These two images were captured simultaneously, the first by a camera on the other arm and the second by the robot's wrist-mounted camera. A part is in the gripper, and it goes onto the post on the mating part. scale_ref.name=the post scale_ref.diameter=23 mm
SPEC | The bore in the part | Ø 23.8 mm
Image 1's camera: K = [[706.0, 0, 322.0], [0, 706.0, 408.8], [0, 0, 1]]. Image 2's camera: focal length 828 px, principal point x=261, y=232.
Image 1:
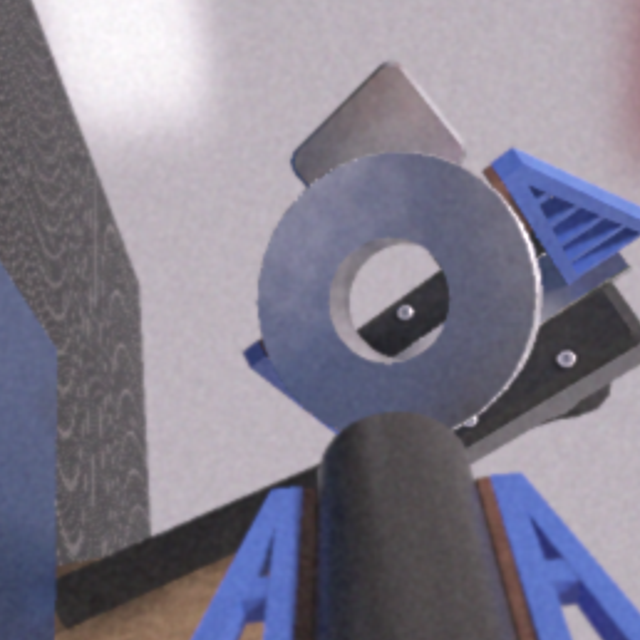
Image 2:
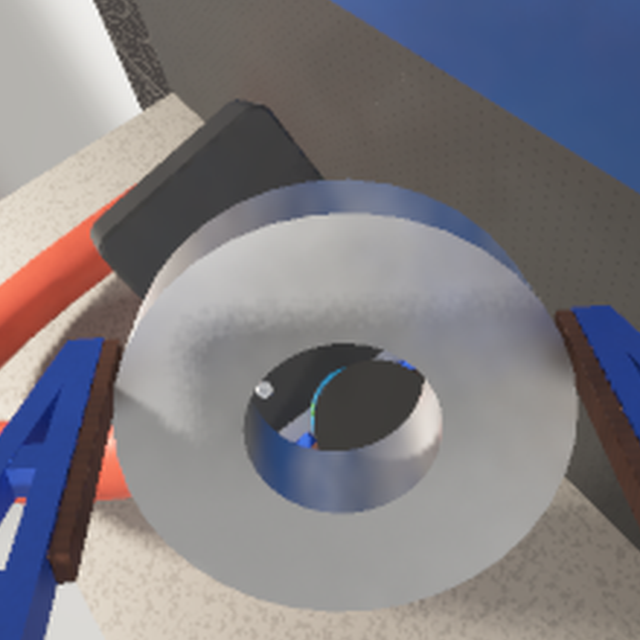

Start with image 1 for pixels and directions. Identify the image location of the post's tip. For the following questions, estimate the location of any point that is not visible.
x=394, y=474
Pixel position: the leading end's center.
x=387, y=300
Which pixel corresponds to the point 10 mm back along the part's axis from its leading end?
x=400, y=302
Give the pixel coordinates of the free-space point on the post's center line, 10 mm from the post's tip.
x=389, y=437
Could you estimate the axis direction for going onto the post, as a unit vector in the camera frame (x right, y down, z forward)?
[-0.02, 0.54, -0.84]
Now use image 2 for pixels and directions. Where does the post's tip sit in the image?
x=378, y=424
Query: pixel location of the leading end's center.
x=336, y=376
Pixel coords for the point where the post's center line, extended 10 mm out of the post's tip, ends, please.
x=382, y=426
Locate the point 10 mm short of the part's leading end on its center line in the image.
x=341, y=417
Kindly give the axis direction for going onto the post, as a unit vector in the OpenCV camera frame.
[0.06, 0.19, 0.98]
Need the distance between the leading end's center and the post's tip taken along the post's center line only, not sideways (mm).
39 mm
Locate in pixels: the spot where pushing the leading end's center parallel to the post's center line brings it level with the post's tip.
x=330, y=380
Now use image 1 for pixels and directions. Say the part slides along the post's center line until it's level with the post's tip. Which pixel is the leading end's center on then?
x=404, y=412
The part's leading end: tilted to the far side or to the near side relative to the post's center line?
near side
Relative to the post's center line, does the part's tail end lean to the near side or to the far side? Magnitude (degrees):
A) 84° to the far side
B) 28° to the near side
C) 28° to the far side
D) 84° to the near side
C
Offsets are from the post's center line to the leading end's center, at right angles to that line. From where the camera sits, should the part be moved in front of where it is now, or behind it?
behind
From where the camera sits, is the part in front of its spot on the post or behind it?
in front
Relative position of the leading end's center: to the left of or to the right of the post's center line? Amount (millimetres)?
right, 3 mm
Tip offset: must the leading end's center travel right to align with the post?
no
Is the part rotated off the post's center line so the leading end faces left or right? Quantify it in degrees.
left, 15°
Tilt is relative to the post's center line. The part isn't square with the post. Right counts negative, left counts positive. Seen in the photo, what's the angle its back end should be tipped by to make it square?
15°
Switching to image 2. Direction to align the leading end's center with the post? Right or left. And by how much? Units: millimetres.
right, 8 mm
